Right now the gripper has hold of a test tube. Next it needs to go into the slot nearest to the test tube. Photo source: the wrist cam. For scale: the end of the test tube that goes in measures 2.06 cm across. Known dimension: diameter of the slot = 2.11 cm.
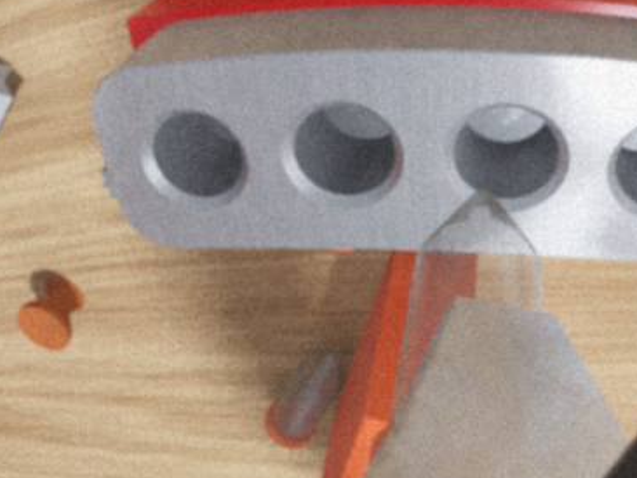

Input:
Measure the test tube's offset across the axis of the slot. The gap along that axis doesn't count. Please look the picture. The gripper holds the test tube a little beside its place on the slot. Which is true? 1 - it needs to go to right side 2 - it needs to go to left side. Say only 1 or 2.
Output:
1
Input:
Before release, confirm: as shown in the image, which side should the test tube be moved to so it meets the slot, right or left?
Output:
Right
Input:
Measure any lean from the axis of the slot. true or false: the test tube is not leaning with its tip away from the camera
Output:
true
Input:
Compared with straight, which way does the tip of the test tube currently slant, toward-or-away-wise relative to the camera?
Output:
Toward the camera
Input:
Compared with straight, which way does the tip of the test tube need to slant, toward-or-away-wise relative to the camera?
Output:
Away from the camera
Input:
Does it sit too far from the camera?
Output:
Yes.
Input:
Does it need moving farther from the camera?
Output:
No.
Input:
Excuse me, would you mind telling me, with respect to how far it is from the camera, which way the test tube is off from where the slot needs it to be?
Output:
Too far from the camera
